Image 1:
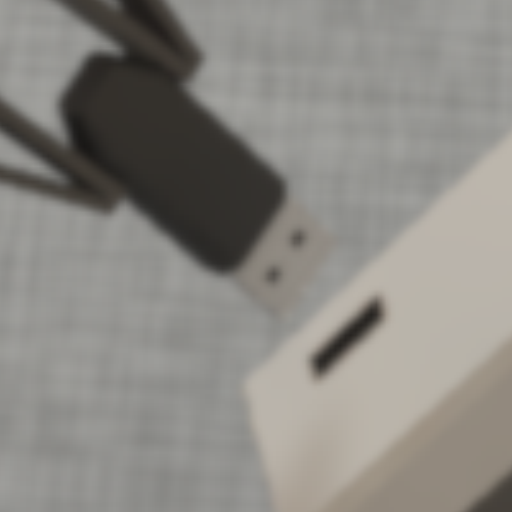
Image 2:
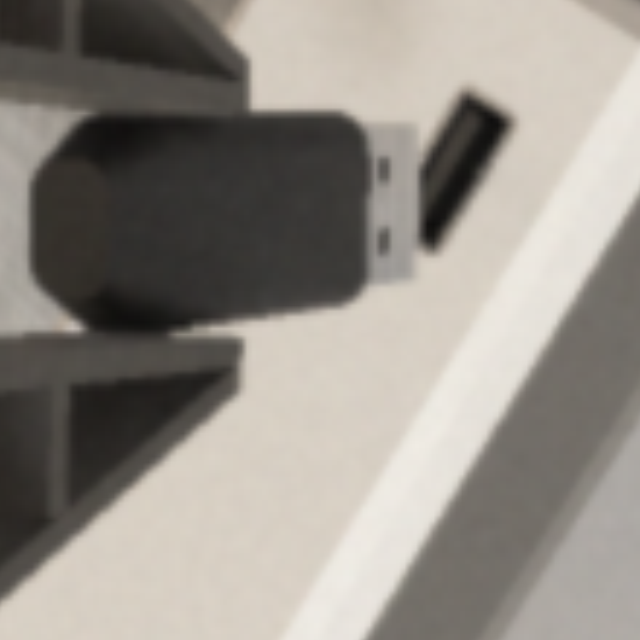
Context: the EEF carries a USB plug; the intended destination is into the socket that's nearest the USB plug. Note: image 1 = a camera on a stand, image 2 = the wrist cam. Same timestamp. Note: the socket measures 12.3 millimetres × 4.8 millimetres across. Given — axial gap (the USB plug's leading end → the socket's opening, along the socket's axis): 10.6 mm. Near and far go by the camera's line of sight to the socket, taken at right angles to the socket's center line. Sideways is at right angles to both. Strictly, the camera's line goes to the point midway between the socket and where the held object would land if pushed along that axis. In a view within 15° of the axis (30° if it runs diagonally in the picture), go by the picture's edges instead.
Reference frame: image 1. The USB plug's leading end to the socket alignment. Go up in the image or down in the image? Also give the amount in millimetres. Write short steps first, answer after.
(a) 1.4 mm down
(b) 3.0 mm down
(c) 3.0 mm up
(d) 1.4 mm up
Tip at [302, 277], socket at [347, 338]
Gap along the axis ≈ 10.6 mm
Pushed straight in, it lands at [361, 318]
Its miss has a component of 24.2 px up in the image
Scale that way ≈ 8.2 px/mm
Offset = 24.2 / 8.2 = 3.0 mm
So: b

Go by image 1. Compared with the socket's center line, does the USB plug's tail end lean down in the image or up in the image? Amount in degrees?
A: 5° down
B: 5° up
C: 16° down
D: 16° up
B

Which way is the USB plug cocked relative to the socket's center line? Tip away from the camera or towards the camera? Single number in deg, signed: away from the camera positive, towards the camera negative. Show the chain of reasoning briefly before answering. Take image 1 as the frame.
If it were straight, the USB plug would be seen about 57° from end-on
It's seen about 53° from end-on
Its tail end leans 57 - 53 = 4° towards the camera, so its tip points away from the camera
So: 4

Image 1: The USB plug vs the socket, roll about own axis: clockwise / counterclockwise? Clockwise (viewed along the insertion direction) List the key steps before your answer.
Across its tip, its midline runs from [275, 318] to [330, 236]
Matched to the socket, that would run from [265, 306] to [340, 248]
So it's rolled about 31° counterclockwise
So: counterclockwise
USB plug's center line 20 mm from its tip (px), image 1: [204, 189]
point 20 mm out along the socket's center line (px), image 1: [236, 260]
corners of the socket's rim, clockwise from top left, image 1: [309, 358], [378, 294], [385, 318], [316, 382]
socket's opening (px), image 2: [450, 170]
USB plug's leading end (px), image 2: [392, 202]
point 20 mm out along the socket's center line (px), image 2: [350, 157]
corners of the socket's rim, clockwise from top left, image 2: [465, 89], [513, 120], [434, 251], [388, 219]
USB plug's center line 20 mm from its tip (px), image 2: [258, 213]
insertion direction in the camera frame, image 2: [0.42, 0.03, 0.91]
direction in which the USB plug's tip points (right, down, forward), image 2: [0.50, -0.05, 0.86]
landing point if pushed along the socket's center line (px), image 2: [443, 207]
